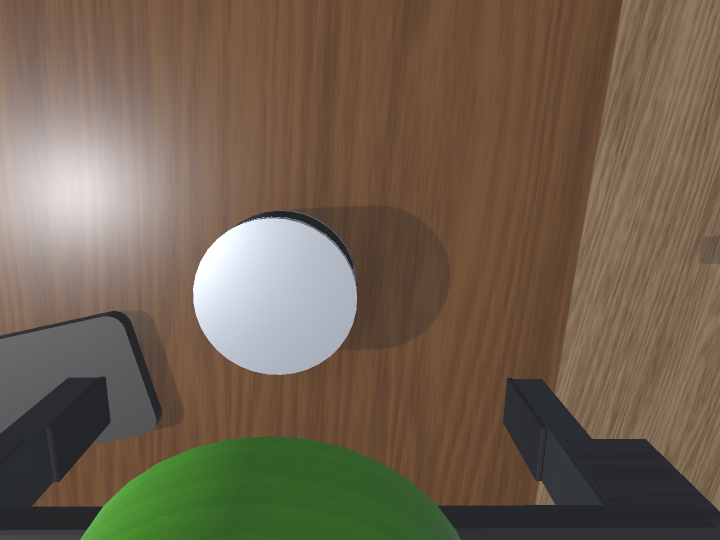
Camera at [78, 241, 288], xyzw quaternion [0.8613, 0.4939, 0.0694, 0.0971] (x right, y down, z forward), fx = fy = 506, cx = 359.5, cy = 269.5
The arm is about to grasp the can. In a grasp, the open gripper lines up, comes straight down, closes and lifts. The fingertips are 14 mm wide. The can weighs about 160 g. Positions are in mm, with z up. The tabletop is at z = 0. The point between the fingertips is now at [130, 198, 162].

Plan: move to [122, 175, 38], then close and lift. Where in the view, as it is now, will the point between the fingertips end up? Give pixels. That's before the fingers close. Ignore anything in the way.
[280, 291]

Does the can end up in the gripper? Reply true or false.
false

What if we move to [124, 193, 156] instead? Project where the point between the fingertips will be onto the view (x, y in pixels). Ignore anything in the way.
[282, 381]

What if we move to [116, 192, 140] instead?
[274, 340]
